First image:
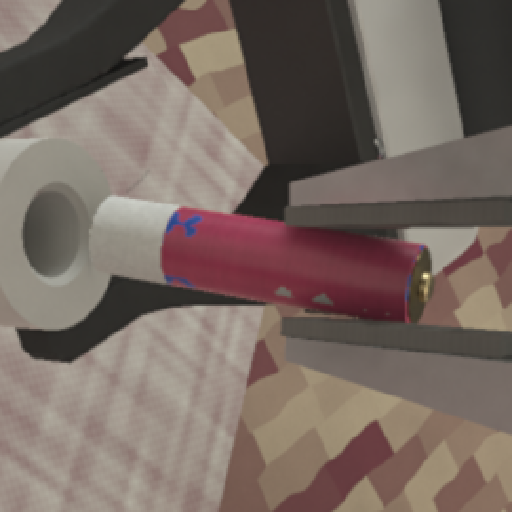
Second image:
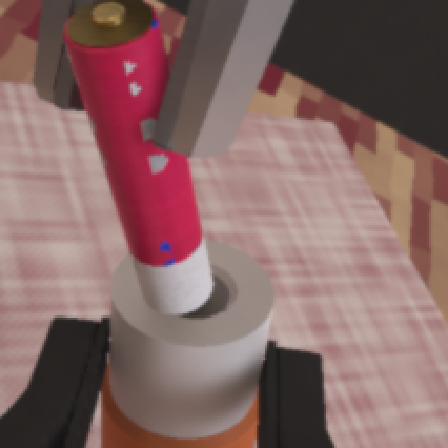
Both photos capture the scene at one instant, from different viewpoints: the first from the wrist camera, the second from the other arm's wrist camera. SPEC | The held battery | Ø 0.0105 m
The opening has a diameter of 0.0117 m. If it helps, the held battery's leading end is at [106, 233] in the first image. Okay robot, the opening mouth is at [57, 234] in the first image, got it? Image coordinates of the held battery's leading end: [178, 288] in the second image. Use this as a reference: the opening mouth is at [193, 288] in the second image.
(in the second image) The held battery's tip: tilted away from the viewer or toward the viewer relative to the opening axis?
Away
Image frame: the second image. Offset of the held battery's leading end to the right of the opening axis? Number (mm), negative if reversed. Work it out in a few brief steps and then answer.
Tip at [178, 288], opening at [193, 288]
Gap along the axis ≈ 3.9 mm
Pushed straight in, it lands at [176, 308]
Its miss has a component of 14.7 px to the left
Scale that way ≈ 6.52 px/mm
Offset = 14.7 / 6.52 = 2.3 mm
Answer: -2.3
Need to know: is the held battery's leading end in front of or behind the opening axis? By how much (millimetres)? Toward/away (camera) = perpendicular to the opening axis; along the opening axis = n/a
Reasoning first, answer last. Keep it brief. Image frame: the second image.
The second image: tip at [178, 288], opening at [193, 288]
The first image: tip at [106, 233], opening at [57, 234]
Let g be the gap along the axis, d the offset away from the second image's camera, and s the offset to the right in the second image
s ≈ -2.3 mm
In the second image it looks -0.4 mm out along the axis: 0.75 g + 0.66 d + 0.01 s = -0.4
In the first image it looks 6.6 mm out along the axis: 0.74 g - 0.6 d - 0.29 s = 6.6
Solving: g = 3.9 mm, d = -5.0 mm
Answer: In front, 5.0 mm
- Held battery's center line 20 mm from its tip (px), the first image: [241, 256]
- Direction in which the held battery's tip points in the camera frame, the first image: [-0.90, -0.17, 0.39]
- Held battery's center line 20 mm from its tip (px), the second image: [152, 188]
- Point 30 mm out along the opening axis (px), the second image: [210, 117]
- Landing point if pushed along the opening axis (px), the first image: [84, 233]
